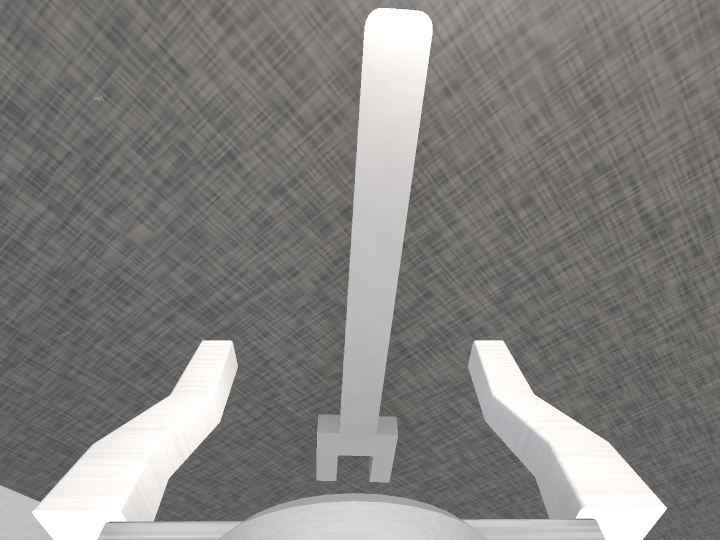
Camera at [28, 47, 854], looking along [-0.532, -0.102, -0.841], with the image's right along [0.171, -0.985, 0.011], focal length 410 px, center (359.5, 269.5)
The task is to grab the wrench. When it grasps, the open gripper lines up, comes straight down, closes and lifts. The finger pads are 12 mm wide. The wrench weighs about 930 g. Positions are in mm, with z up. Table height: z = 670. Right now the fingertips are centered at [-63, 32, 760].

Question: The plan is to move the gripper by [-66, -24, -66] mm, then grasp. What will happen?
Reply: The fingers miss it, and close on air.

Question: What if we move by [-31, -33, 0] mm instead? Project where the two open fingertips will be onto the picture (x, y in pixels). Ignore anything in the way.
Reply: [326, 427] and [529, 426]

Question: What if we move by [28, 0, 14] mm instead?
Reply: [222, 312] and [519, 312]

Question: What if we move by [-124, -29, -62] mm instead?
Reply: [306, 434] and [427, 433]

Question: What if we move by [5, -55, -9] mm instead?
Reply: [406, 345] and [622, 345]

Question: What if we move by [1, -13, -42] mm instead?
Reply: [294, 282] and [477, 282]

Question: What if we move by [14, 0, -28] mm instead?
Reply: [255, 268] and [464, 269]
